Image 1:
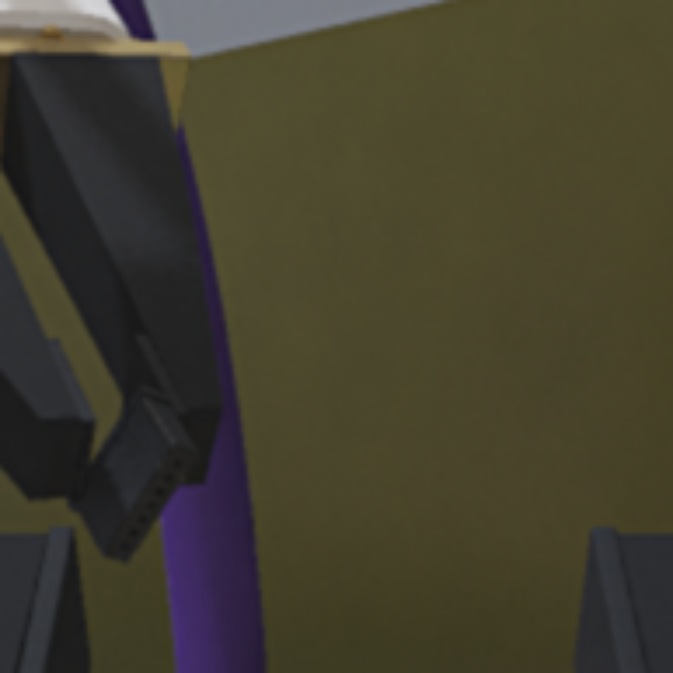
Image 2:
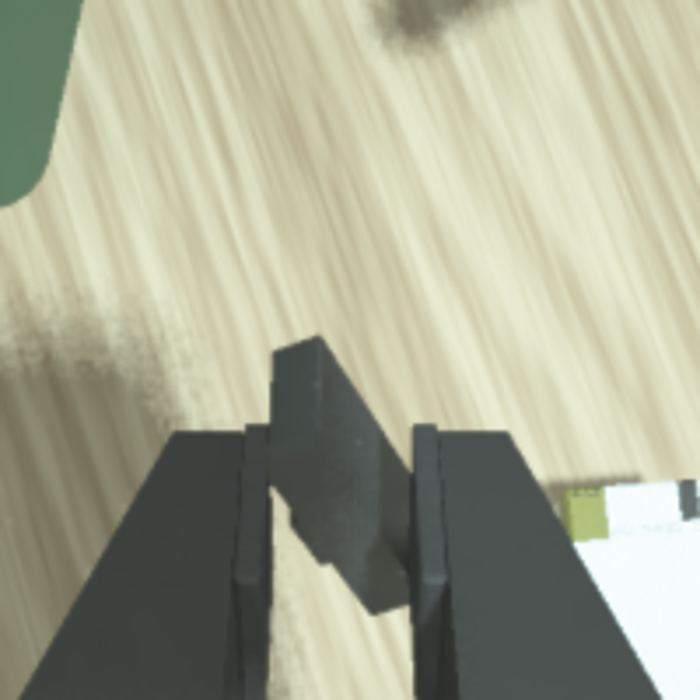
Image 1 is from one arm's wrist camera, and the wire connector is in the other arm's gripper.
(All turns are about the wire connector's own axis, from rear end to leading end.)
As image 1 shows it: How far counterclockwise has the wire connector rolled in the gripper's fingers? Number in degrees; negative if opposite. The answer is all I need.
-26

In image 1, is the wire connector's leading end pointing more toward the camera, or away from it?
toward

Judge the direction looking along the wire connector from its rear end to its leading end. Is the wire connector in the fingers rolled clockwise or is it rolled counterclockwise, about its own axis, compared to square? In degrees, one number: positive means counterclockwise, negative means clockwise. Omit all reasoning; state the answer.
26
